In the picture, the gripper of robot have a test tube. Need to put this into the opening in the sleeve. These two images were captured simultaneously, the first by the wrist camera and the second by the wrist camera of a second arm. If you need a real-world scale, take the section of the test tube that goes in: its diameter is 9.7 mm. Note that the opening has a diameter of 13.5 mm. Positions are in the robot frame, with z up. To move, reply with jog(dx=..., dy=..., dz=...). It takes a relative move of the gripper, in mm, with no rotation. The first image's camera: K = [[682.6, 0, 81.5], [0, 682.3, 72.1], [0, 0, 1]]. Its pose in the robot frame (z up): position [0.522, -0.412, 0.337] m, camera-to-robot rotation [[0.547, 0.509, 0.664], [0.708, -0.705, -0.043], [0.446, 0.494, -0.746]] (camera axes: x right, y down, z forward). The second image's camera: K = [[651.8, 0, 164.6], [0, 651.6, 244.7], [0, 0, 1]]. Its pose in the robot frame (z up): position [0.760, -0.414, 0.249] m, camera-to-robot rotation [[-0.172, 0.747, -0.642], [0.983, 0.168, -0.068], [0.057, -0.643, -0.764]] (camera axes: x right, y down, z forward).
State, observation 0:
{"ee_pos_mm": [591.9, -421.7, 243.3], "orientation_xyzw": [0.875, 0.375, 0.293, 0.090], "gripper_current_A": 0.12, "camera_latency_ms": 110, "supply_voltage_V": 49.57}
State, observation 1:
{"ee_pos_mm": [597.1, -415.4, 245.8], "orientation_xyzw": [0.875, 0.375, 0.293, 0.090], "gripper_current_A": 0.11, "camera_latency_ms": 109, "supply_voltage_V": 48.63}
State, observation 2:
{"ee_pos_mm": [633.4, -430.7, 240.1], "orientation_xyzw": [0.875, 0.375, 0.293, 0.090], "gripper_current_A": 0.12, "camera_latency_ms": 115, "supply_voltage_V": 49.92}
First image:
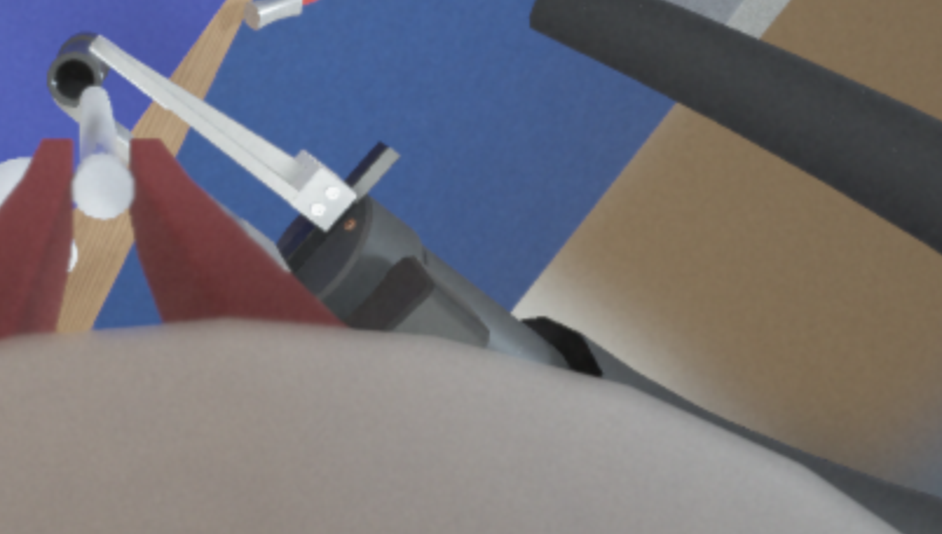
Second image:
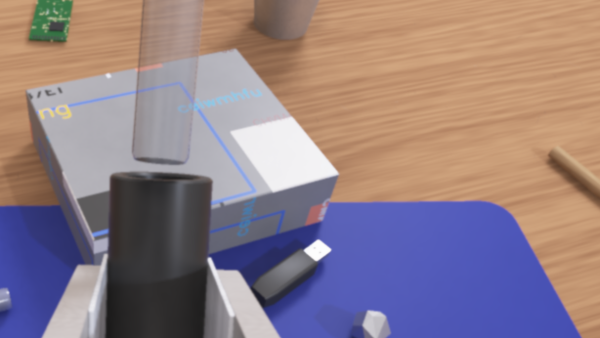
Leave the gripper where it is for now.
jog(dx=0.0, dy=0.0, dz=0.0)
